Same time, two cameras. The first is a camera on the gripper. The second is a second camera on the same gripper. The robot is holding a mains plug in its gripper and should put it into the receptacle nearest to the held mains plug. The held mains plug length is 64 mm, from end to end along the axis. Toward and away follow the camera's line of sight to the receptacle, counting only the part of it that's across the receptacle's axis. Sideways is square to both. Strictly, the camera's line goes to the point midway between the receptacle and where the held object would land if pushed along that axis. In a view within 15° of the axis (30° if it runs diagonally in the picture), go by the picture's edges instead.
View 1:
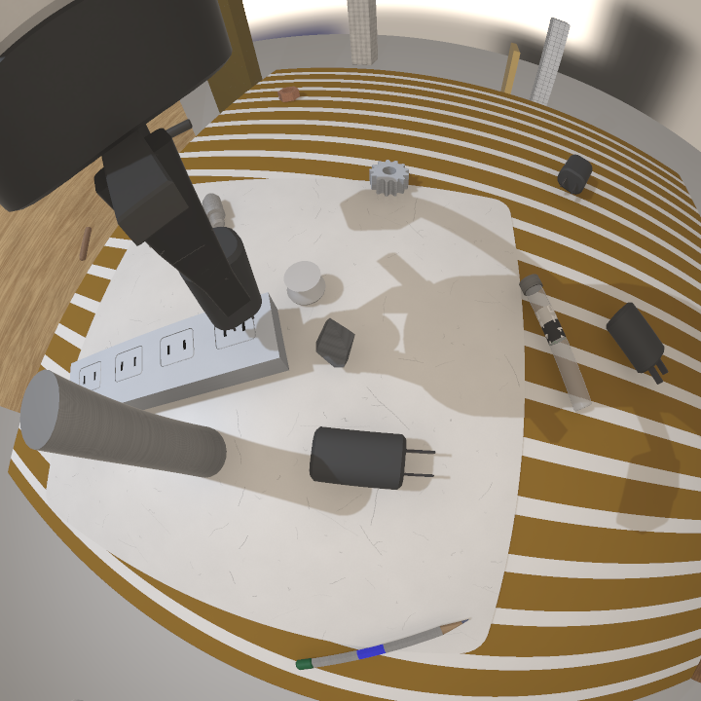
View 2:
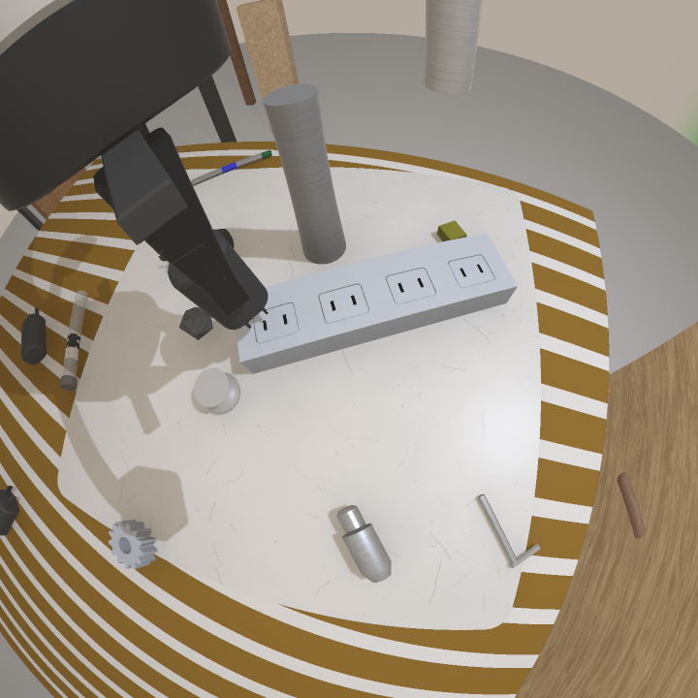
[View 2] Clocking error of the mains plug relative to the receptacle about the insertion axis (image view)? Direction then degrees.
CCW 23 deg
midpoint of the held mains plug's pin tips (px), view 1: (242, 321)
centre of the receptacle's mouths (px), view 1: (234, 328)
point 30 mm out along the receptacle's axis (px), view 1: (213, 305)
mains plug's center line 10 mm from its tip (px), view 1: (237, 313)
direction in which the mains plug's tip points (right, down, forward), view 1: [-0.05, 0.39, 0.92]
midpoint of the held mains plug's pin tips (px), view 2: (256, 317)
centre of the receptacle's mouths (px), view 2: (274, 322)
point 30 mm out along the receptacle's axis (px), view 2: (258, 296)
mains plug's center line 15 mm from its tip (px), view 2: (244, 306)
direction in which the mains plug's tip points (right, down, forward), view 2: [0.19, 0.33, 0.92]
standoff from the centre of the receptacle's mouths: 8.2 mm
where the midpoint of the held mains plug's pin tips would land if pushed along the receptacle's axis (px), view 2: (261, 323)
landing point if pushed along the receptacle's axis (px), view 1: (247, 327)
